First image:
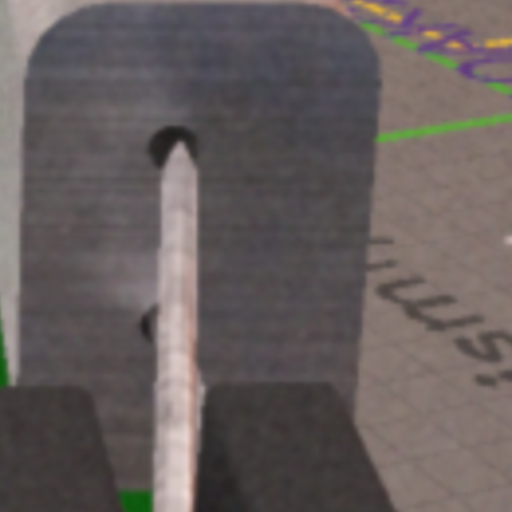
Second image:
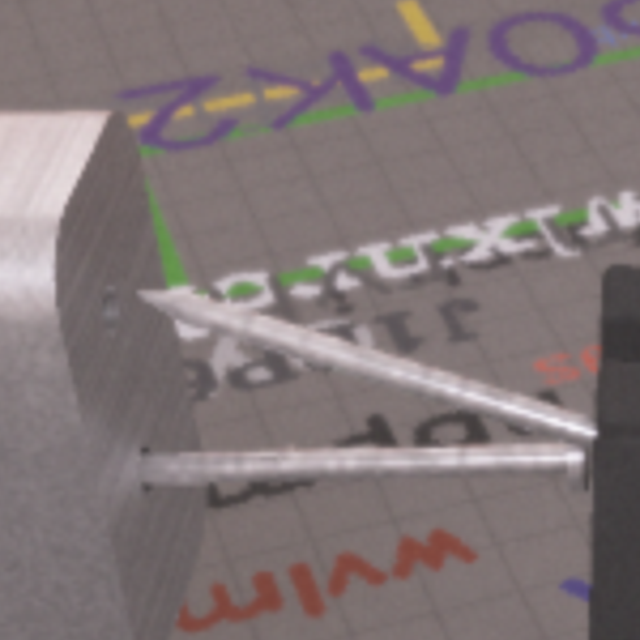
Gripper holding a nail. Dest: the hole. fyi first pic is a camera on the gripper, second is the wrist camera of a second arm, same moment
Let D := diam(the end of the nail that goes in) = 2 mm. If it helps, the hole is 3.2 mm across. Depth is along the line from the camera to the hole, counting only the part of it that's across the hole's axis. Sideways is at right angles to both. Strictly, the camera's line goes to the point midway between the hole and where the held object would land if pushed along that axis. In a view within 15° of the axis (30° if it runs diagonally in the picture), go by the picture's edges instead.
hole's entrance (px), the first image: (173,149)
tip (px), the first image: (180,142)
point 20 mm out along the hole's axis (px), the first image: (236,296)
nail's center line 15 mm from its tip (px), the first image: (177,314)
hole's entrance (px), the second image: (110,310)
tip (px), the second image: (137,293)
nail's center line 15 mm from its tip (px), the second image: (370,365)
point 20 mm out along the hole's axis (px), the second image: (431,302)
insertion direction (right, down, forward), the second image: [-1.00, 0.02, 0.00]
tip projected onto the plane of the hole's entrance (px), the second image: (106,293)
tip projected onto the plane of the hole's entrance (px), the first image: (175,131)
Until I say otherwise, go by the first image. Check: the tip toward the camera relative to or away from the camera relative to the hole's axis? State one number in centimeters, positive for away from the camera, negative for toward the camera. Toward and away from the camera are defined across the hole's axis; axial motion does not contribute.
-0.11
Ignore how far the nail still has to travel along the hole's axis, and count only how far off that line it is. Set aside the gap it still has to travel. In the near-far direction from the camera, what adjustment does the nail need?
Move it farther from the camera.
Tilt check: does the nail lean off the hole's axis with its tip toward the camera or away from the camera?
toward
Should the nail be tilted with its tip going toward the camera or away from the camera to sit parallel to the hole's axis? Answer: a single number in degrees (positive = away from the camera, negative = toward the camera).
11.8
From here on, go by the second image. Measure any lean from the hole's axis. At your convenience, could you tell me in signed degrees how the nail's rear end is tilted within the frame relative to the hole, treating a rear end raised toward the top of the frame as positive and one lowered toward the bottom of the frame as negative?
-18.8°
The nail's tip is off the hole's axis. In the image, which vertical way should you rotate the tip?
Down
